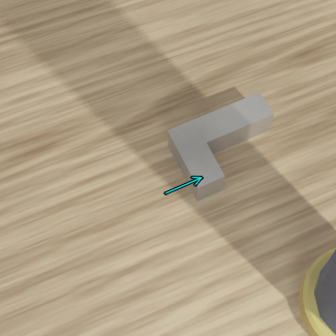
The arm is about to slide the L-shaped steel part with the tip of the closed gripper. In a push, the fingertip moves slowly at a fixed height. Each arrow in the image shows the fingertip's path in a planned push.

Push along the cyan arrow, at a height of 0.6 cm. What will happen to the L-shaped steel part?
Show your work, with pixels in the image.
The push goes from (165, 193) to (201, 177).
In the image, it goes mostly right.
The center of mass is at (215, 141). Projected to the push's height, it's at (214, 146).
The push's line passes below the center of mass.
Pushing right, below the center of mass, turns it counterclockwise.
Answer: It slides, and turns counterclockwise by about 20° (seen from above).
